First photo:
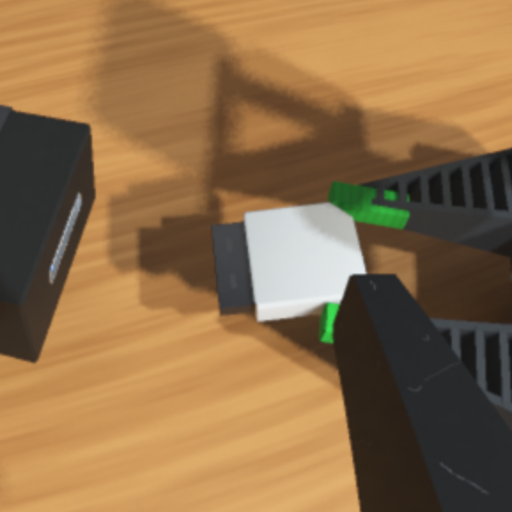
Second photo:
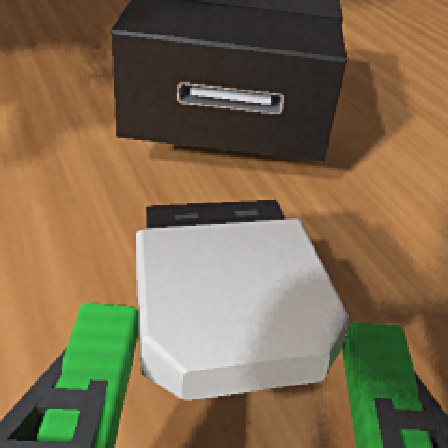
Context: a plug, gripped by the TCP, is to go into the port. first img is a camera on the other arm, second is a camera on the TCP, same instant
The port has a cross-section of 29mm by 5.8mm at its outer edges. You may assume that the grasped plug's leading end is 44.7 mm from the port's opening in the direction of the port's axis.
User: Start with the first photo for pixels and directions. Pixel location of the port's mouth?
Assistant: x=65, y=236

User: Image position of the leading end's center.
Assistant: x=215, y=269

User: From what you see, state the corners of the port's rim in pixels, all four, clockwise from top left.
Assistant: x=79, y=192, x=80, y=204, x=51, y=283, x=49, y=272

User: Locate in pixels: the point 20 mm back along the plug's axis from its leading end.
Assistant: x=284, y=261

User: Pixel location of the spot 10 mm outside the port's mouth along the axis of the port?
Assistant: x=98, y=244

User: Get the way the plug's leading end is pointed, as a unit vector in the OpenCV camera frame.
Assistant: [-0.98, 0.12, 0.14]

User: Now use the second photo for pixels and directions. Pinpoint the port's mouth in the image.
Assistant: x=230, y=98

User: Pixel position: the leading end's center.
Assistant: x=212, y=212

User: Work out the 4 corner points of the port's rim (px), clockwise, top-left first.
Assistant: x=179, y=83, x=282, y=95, x=279, y=113, x=179, y=101

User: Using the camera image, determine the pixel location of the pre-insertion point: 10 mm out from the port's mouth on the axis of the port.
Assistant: x=227, y=118

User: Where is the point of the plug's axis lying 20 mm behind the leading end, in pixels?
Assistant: x=229, y=275

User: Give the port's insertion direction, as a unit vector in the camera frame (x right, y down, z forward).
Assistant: [0.04, -0.55, 0.84]

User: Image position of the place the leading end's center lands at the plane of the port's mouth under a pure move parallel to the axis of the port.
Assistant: x=231, y=101

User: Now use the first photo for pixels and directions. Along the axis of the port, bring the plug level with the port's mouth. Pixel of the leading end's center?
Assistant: x=66, y=237

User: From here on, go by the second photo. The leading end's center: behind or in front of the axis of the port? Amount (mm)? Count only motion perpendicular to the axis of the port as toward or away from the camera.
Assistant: Behind, 0.9 mm

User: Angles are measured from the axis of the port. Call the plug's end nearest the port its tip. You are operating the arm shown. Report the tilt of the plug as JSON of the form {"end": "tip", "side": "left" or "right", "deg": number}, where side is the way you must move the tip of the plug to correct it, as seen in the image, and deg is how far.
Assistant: {"end": "tip", "side": "right", "deg": 14}

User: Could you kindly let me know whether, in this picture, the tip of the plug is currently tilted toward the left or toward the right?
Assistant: The tip is tilted toward the left.

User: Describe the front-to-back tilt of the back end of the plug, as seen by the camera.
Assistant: Leaning toward the camera

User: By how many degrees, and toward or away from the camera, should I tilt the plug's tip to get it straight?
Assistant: 11 degrees, toward the camera.
